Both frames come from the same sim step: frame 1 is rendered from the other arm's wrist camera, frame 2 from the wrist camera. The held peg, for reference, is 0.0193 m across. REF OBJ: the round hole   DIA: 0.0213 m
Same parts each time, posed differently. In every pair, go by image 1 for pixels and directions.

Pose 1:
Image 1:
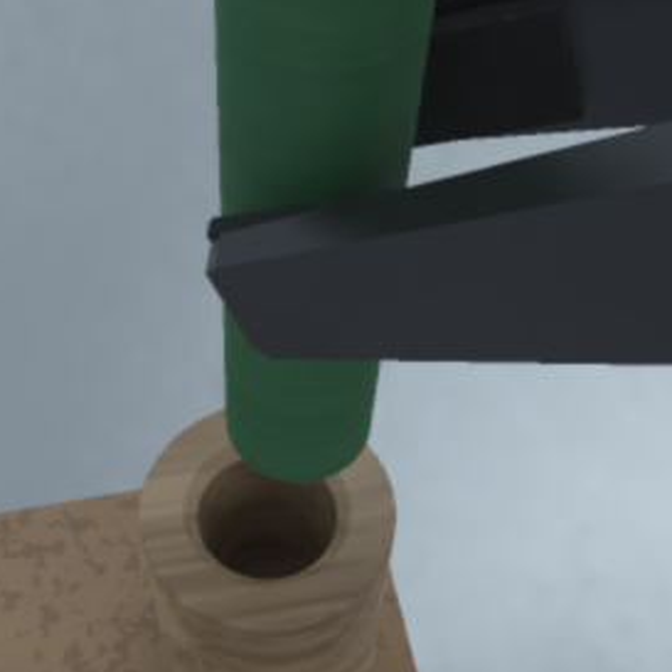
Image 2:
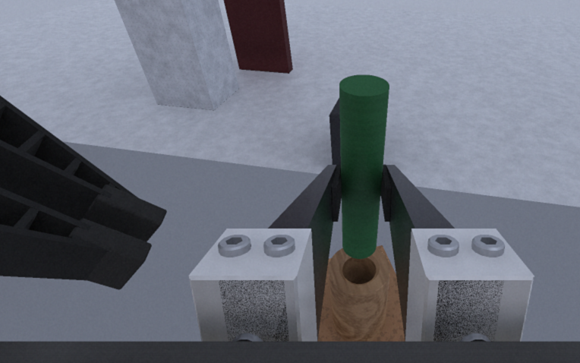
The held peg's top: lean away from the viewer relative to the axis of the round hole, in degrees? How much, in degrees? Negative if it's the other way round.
1
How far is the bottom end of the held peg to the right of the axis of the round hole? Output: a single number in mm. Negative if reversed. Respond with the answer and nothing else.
4.4
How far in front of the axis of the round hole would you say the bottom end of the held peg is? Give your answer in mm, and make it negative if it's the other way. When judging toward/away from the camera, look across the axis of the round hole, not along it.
0.4

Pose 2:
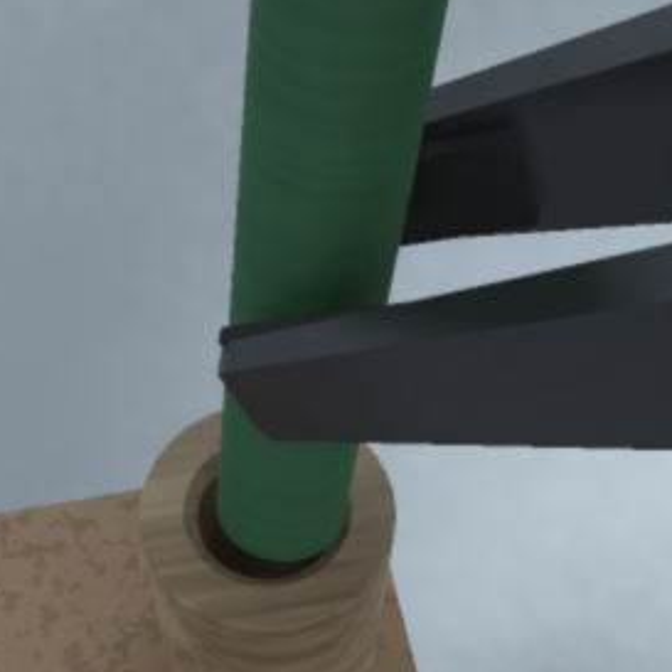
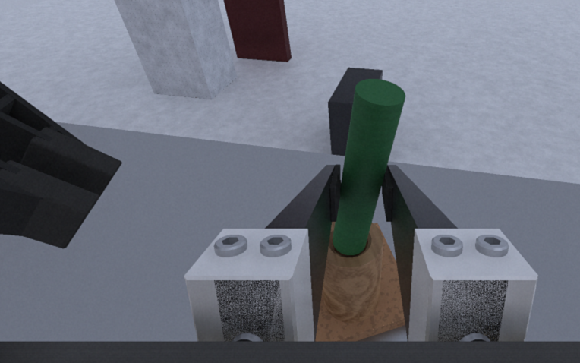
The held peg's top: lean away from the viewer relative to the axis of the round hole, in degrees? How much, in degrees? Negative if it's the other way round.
8
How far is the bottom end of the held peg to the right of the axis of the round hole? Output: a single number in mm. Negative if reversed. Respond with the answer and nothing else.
2.1
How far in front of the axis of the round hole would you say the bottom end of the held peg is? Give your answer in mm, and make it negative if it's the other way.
0.5

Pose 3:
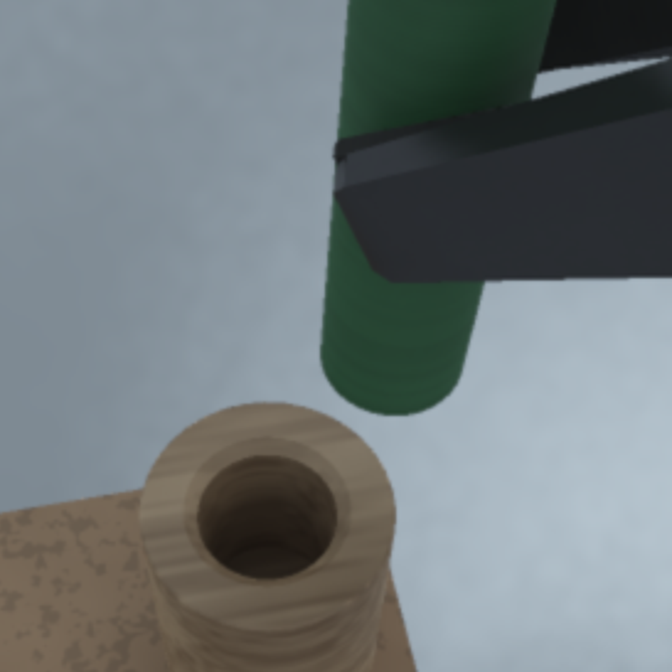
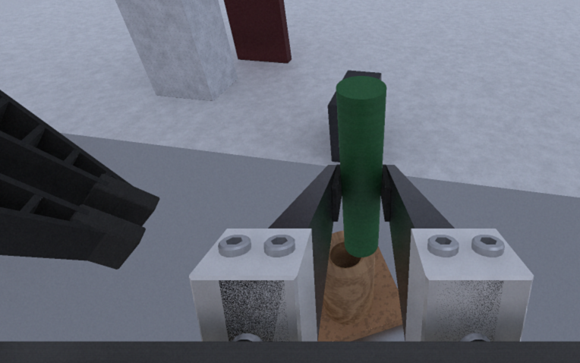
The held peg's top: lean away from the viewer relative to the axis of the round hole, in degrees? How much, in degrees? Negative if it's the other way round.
0
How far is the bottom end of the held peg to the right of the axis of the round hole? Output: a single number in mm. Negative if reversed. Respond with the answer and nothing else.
16.4
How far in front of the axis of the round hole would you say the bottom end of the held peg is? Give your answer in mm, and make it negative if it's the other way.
-9.3
